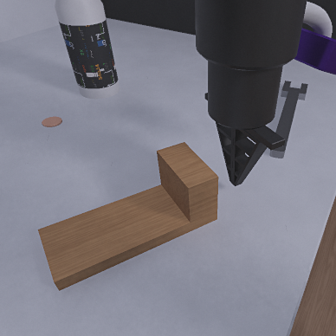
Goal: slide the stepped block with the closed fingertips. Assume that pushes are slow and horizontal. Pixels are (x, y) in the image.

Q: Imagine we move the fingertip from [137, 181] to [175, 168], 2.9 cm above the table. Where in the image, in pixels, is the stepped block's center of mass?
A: [155, 206]

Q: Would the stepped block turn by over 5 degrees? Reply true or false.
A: true
